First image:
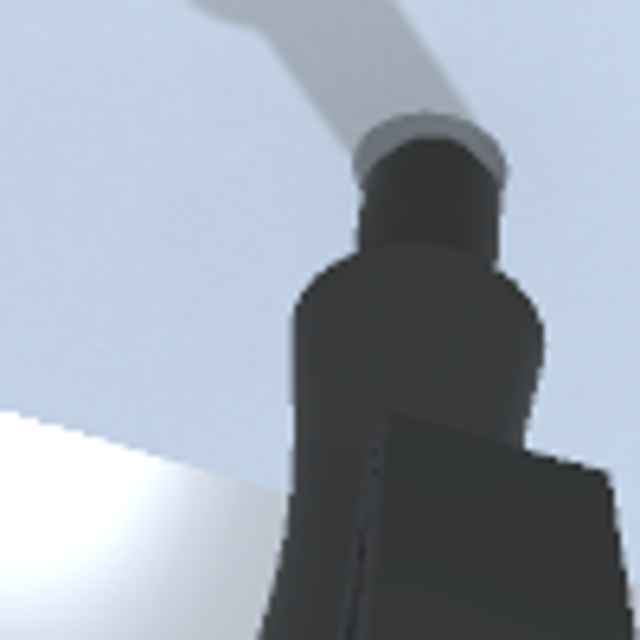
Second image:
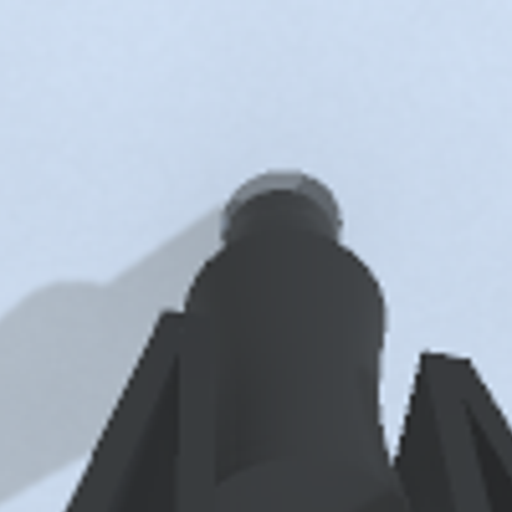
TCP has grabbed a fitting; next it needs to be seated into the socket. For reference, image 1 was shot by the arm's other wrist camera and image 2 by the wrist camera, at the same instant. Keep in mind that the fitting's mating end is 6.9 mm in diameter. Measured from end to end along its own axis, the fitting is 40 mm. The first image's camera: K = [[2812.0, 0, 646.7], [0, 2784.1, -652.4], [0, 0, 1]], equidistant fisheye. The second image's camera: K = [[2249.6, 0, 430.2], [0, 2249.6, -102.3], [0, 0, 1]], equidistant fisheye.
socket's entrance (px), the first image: [430, 170]
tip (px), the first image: [434, 172]
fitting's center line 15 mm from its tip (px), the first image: [415, 359]
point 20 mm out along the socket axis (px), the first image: [403, 456]
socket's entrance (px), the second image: [281, 227]
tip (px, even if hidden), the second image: [279, 226]
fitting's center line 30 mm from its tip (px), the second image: [293, 460]
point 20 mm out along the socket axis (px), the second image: [324, 367]
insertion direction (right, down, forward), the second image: [-0.18, -0.26, 0.95]
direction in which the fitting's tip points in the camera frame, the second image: [-0.09, -0.27, 0.96]
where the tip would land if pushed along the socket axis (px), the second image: [278, 224]
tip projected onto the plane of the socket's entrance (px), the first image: [434, 168]

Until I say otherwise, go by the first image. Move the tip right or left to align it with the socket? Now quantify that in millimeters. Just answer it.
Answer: 0 mm

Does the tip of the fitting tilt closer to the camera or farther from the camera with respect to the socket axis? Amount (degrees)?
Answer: farther, 6 deg

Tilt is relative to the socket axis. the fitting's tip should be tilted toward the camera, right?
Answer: yes
